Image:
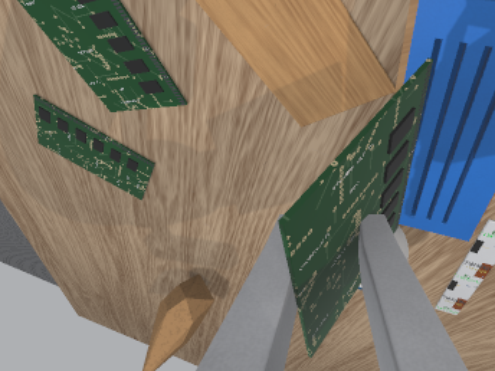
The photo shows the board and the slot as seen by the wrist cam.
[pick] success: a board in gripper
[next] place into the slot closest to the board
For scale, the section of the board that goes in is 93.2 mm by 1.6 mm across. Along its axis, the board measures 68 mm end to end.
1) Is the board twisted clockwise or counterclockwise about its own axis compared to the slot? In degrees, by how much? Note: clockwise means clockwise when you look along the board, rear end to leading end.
counterclockwise, 1°
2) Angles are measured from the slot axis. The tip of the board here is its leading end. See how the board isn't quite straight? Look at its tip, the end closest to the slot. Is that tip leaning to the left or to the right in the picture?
Right
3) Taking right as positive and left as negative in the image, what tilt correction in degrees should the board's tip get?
-19°
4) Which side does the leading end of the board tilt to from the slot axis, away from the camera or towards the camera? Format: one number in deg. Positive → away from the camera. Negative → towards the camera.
-2
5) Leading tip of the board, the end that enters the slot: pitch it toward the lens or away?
Away
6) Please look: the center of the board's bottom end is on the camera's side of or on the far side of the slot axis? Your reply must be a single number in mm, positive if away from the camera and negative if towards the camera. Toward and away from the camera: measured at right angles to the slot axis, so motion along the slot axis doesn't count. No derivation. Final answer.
0
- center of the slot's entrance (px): [413, 145]
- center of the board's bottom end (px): [409, 162]
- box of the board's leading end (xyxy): [395, 64, 432, 224]
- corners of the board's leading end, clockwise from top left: [427, 64], [432, 65], [398, 224], [395, 223]
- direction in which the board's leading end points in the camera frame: [0.57, -0.60, 0.55]
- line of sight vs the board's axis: 51°
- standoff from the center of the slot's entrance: 10 mm
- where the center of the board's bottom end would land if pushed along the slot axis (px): [413, 145]
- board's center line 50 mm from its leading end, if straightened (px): [385, 282]
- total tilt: 19°
